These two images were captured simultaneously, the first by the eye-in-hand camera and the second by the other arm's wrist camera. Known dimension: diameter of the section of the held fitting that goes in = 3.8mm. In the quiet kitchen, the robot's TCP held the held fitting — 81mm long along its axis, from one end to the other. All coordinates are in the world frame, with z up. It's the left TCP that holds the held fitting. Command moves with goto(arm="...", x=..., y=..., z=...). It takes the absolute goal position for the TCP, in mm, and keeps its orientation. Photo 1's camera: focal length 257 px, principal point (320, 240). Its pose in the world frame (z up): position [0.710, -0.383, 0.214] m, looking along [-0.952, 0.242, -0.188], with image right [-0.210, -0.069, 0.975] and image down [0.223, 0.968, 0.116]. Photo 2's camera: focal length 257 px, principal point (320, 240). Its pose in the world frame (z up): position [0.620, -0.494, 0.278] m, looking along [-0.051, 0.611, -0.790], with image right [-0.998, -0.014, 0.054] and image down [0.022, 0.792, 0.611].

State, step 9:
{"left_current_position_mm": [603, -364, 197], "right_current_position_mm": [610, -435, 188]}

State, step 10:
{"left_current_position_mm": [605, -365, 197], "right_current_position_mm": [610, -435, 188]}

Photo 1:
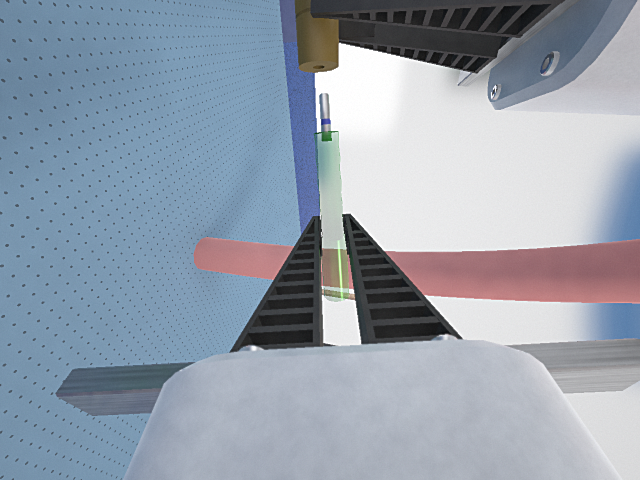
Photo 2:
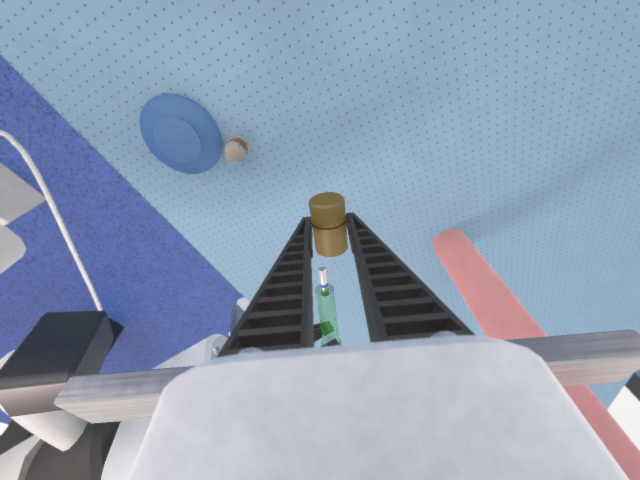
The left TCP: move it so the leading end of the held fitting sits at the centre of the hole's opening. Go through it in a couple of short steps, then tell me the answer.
Now at [605, -365, 197]
Move by [-4, -10, -3]
x: 605 - 4 = 601
y: -365 - 10 = -375
z: 197 - 3 = 194
So: goto(arm="left", x=601, y=-375, z=194)
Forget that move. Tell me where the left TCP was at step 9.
[603, -364, 197]
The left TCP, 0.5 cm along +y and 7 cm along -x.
goto(arm="left", x=535, y=-360, z=197)
